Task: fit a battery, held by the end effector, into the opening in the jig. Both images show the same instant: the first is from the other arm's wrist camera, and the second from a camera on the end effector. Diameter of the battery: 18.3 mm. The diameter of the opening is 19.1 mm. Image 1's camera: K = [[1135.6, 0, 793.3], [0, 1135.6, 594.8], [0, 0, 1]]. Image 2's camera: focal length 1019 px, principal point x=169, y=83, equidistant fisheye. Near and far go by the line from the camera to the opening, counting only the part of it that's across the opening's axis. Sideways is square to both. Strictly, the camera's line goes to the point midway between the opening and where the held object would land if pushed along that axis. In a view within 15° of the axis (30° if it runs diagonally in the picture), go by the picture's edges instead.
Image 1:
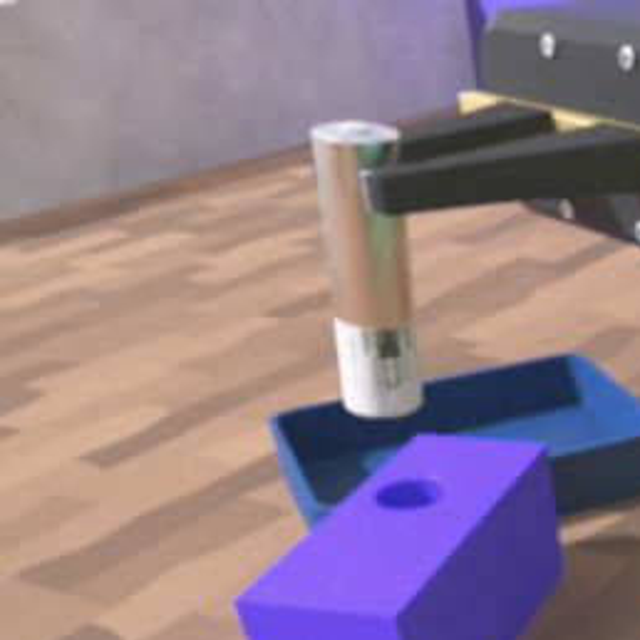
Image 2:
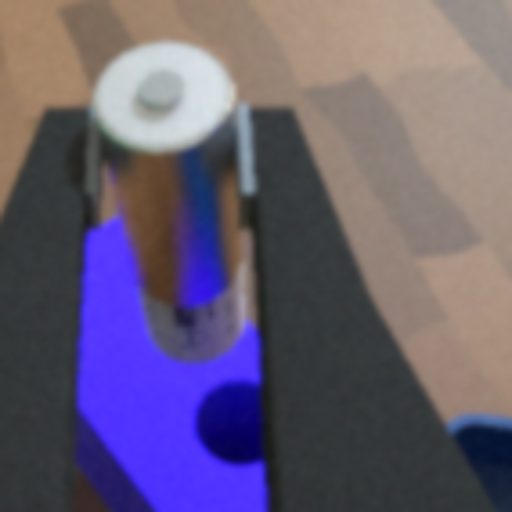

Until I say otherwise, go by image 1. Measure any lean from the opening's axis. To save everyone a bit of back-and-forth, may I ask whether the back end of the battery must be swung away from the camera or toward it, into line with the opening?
Away
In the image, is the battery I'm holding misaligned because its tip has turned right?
No
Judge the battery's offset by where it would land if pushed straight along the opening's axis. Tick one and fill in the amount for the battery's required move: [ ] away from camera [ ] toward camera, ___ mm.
Away from camera, 11 mm
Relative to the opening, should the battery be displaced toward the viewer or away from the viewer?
Away from the viewer
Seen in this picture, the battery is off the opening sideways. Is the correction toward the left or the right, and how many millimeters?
Toward the right, 2 mm
